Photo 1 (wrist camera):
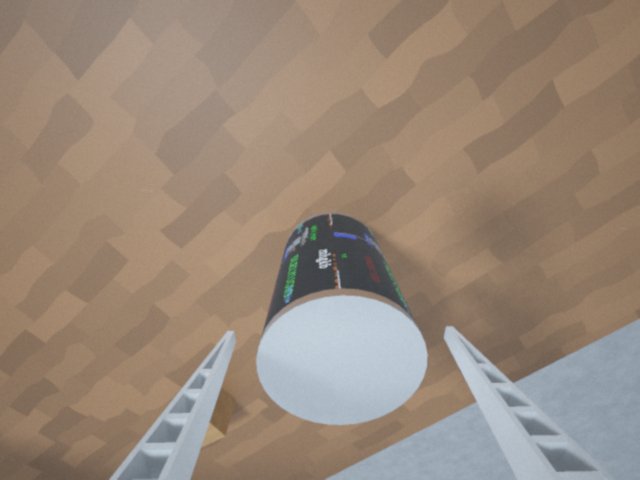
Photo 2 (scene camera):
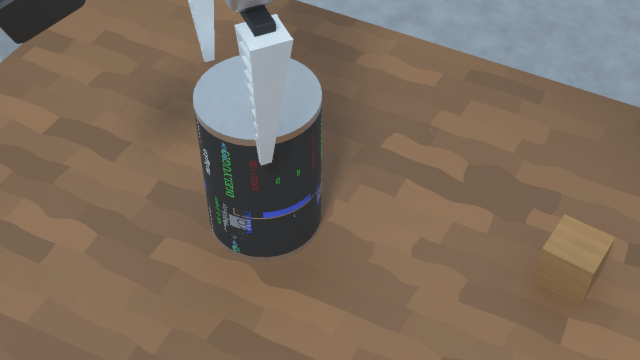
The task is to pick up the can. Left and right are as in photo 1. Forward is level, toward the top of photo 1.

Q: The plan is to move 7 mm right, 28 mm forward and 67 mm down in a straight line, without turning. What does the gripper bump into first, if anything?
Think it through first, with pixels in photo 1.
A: Path of the gripper's tip: (339, 334) to (345, 223)
Height above the table: 105 mm to 38 mm
Nothing is in the way.
Answer: Nothing
